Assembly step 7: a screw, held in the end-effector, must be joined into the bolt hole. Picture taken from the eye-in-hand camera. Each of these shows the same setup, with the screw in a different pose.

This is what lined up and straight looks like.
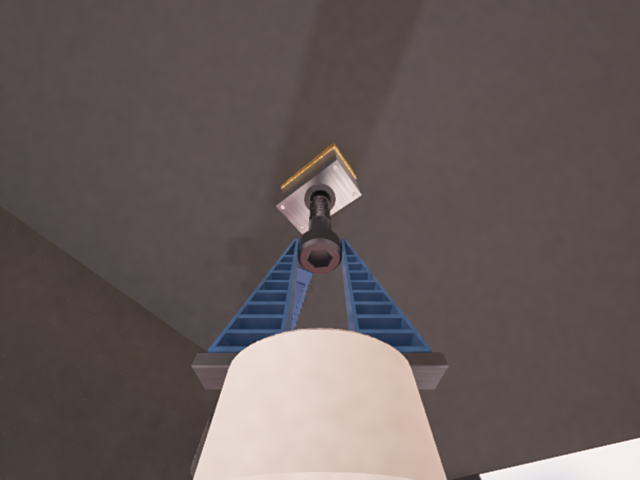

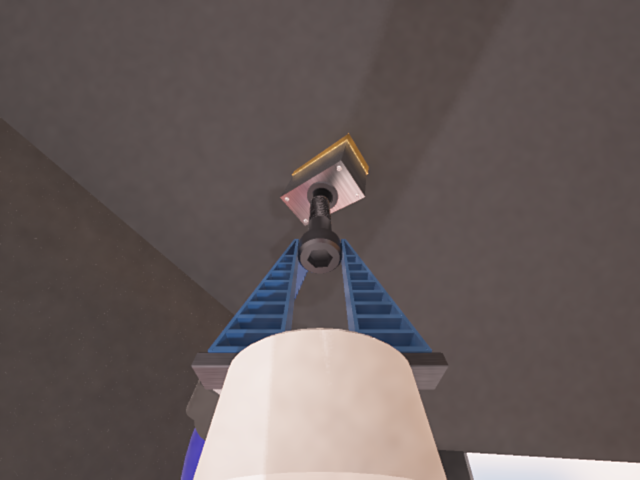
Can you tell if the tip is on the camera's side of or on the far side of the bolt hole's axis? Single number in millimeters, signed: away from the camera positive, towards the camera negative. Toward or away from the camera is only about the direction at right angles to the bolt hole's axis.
0.3

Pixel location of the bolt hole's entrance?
(322, 197)

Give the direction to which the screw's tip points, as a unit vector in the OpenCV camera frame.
[0.00, -0.56, 0.83]

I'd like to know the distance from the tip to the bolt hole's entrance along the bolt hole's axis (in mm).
12.6

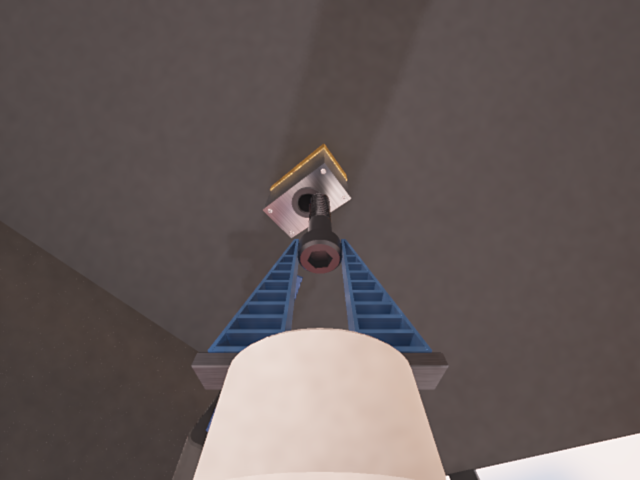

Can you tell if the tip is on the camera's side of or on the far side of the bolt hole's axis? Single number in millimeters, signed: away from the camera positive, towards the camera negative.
-3.7

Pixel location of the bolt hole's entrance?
(308, 203)

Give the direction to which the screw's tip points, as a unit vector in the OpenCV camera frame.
[0.00, -0.60, 0.80]

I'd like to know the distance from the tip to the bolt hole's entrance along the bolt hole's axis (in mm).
0.8

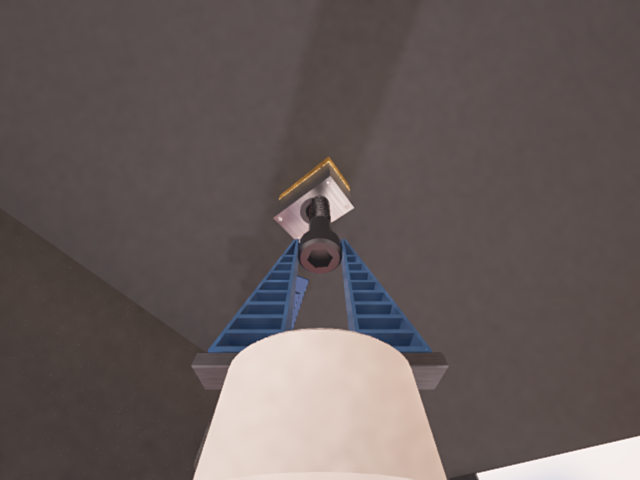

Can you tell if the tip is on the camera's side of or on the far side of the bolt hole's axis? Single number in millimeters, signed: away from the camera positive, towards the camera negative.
-17.8

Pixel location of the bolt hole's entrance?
(314, 212)

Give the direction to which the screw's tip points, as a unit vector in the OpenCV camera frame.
[0.00, -0.56, 0.83]

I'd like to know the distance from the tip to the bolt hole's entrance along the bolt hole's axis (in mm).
16.4

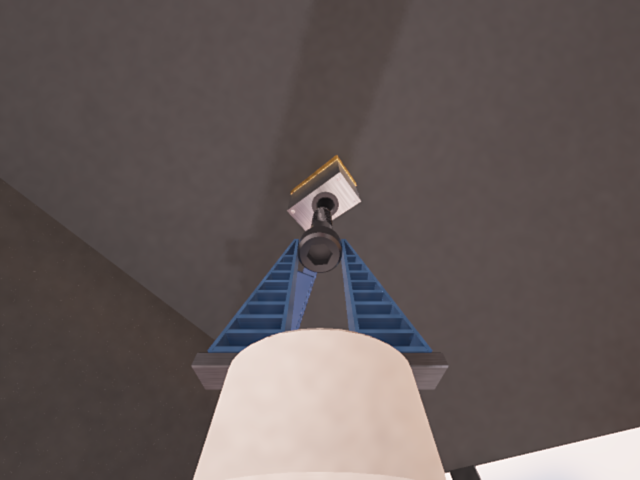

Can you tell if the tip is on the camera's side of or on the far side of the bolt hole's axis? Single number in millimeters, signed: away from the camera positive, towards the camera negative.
-9.1

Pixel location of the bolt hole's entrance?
(325, 205)

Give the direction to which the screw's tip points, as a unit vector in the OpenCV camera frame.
[0.03, -0.40, 0.92]

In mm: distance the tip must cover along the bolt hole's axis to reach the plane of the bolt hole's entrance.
Hard to tell from this far: about 35 to 64 mm. A closer look would settle it.

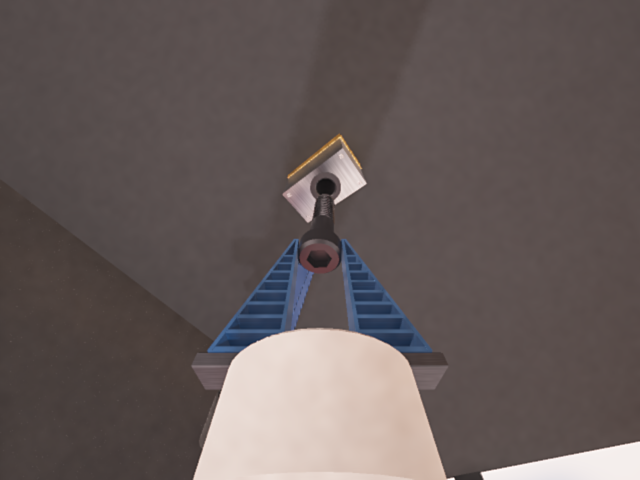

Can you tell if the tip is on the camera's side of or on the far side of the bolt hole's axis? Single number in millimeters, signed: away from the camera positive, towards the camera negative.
6.5

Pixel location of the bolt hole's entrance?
(325, 188)

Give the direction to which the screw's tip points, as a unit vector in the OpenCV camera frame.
[0.07, -0.58, 0.81]

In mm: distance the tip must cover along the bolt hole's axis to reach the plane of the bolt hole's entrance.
Hard to tell from this far: about 14 to 40 mm. A closer look would settle it.

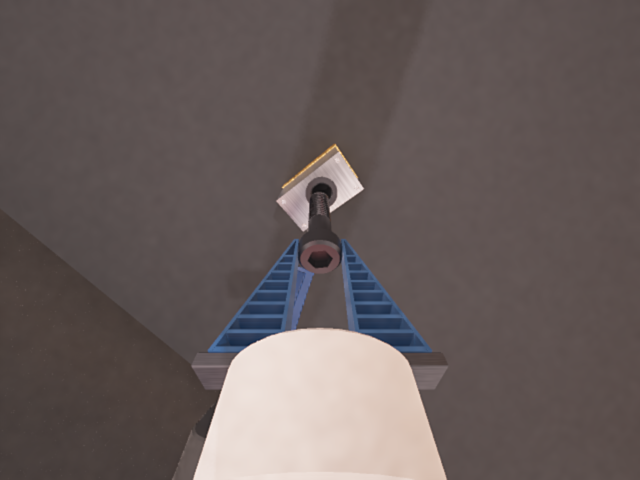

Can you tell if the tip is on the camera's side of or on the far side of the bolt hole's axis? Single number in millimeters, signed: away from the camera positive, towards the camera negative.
4.3

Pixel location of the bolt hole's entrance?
(321, 193)

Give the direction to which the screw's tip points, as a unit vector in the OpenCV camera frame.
[-0.01, -0.60, 0.80]

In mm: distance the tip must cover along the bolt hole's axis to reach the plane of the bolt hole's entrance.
Hard to tell from this far: about 2 to 27 mm. A closer look would settle it.

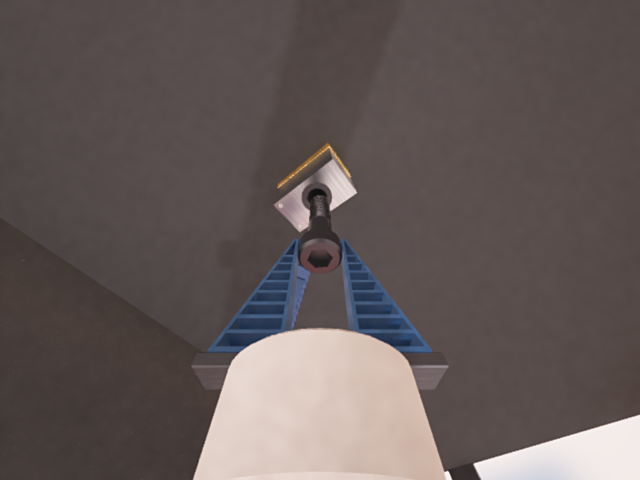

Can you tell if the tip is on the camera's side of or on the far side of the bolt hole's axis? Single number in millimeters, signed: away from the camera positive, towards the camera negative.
-1.2

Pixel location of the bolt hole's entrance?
(316, 198)

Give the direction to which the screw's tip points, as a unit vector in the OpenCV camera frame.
[0.00, -0.56, 0.83]

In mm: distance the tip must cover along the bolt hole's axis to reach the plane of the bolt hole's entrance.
Hard to tell from this far: about 10 to 36 mm. A closer look would settle it.
